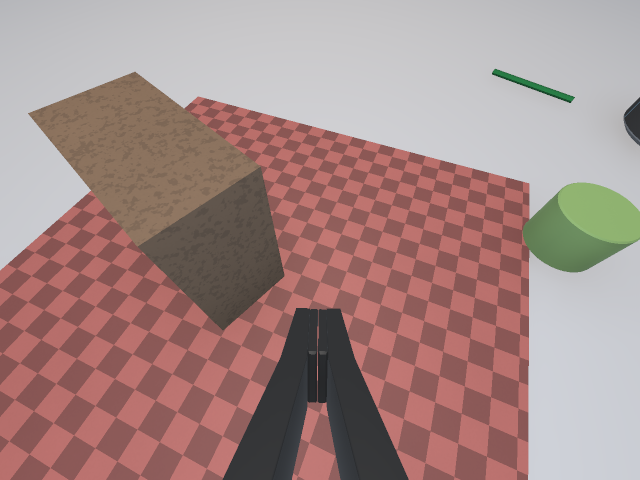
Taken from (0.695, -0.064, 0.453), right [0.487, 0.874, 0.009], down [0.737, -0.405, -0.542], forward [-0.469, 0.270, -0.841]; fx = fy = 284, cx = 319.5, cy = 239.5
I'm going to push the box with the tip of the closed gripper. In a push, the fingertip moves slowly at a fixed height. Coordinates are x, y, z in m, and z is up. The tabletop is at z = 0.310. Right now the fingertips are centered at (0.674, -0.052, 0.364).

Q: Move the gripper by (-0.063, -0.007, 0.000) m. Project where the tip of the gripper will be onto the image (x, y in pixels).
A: (228, 202)

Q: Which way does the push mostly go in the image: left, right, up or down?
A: up

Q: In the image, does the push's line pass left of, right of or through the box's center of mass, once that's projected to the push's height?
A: Right of it

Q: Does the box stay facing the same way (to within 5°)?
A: No.
